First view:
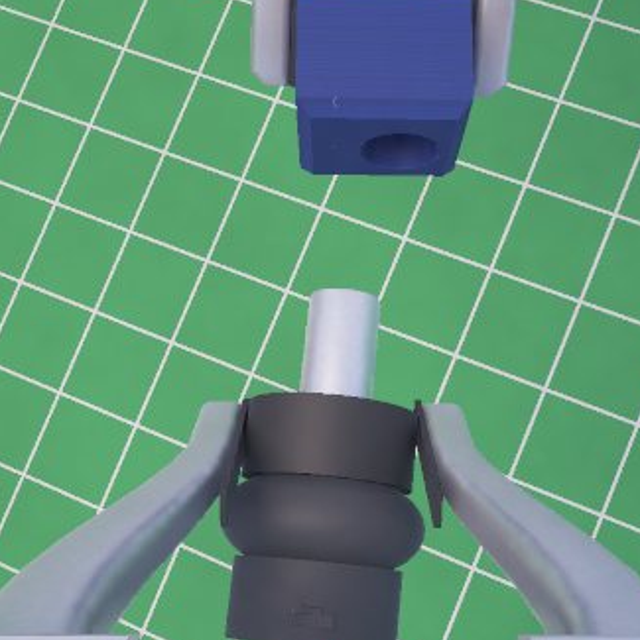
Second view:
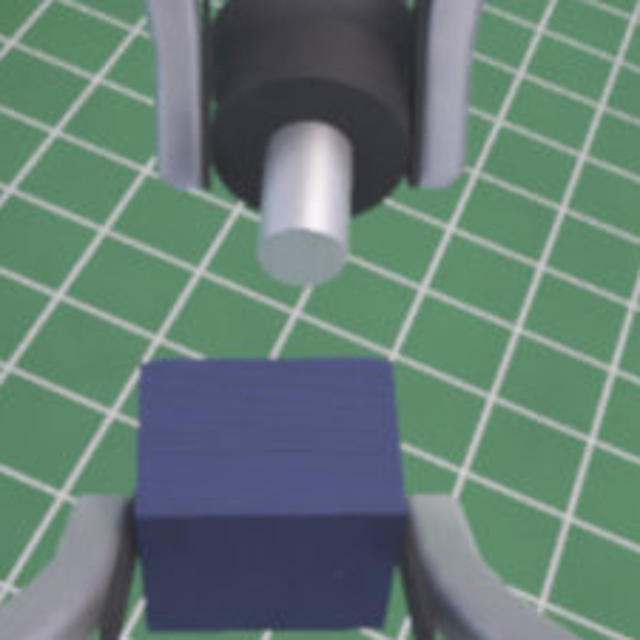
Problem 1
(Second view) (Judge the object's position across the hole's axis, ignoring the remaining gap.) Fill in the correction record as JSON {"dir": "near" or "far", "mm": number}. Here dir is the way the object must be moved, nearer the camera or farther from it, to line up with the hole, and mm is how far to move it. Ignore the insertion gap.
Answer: {"dir": "near", "mm": 0.9}

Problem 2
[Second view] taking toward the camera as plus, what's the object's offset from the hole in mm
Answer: -0.9 mm

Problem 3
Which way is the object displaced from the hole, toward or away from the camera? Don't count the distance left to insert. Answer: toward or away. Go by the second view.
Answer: away

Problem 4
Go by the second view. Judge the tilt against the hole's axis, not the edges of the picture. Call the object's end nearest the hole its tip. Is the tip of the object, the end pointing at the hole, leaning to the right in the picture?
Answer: No

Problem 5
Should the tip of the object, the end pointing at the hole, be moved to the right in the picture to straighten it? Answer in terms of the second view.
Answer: Yes

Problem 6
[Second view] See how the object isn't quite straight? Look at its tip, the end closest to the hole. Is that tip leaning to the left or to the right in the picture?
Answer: Left

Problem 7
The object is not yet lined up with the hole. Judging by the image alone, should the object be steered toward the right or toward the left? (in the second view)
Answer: Toward the left

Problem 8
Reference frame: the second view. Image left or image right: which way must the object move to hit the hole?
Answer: Image left

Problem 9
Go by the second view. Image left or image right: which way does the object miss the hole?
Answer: Image right
